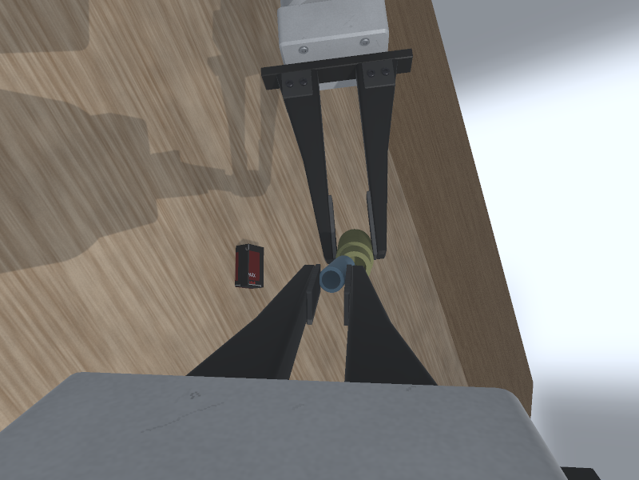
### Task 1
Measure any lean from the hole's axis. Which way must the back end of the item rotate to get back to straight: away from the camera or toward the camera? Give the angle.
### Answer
Away from the camera, 5°
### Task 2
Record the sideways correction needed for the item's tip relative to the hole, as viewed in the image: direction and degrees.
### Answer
Left, 8°
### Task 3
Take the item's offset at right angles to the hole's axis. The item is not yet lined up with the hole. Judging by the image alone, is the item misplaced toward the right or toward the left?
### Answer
Toward the left
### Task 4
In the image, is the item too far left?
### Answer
Yes
